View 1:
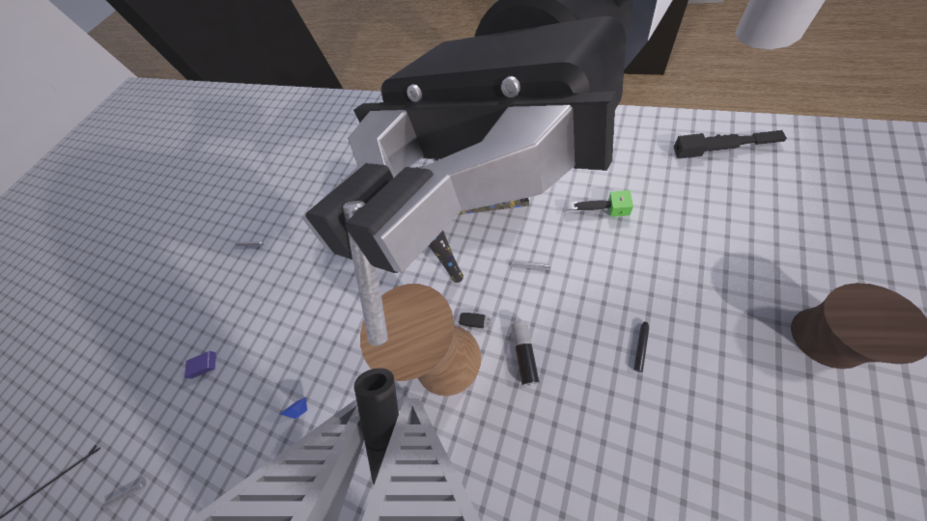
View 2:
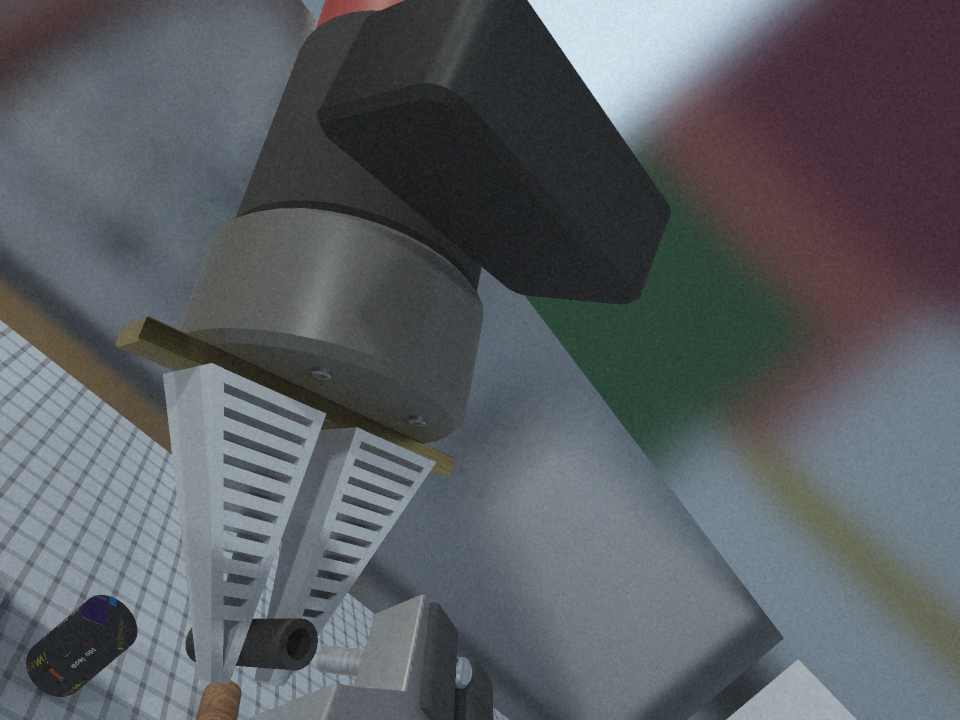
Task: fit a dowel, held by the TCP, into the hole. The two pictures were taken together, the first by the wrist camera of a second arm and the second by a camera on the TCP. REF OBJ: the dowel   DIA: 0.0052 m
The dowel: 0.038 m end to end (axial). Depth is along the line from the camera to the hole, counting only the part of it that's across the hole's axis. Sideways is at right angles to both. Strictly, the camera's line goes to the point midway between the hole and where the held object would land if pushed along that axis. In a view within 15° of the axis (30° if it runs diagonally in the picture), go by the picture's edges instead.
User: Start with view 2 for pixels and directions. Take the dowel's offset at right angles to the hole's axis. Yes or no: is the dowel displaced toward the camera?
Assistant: Yes

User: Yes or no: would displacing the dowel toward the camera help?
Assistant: No

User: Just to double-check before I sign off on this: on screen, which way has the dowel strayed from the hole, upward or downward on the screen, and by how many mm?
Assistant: Downward, 2.7 mm

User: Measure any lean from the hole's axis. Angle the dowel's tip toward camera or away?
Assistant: away

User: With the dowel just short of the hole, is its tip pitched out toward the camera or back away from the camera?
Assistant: Out toward the camera
